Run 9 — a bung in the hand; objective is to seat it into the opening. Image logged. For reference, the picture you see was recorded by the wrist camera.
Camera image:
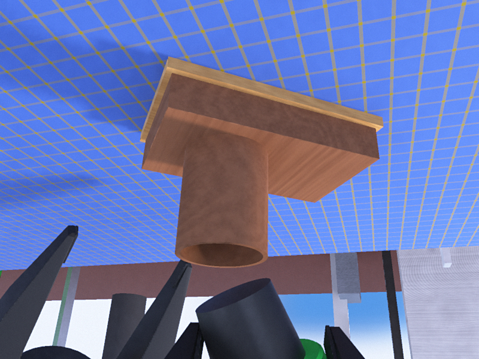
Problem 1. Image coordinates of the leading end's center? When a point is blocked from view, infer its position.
(233, 294)

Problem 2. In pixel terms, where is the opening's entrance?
(221, 256)

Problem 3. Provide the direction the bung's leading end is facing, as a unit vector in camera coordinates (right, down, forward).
[-0.37, -0.93, 0.06]

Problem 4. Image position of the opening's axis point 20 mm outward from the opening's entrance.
(218, 311)

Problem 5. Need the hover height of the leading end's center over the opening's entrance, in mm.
15.6

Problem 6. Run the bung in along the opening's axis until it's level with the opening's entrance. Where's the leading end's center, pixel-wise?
(234, 249)

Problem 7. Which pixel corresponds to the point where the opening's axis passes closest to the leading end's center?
(219, 298)

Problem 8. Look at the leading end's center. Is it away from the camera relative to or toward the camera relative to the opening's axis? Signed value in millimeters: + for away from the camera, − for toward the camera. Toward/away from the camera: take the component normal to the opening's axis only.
-8.7

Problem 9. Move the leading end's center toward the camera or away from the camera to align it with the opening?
Away

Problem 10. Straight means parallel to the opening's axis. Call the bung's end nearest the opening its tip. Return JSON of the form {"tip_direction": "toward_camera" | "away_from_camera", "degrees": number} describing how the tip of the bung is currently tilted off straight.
{"tip_direction": "toward_camera", "degrees": 22}

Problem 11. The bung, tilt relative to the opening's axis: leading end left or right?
Left

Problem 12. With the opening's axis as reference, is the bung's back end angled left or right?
Right
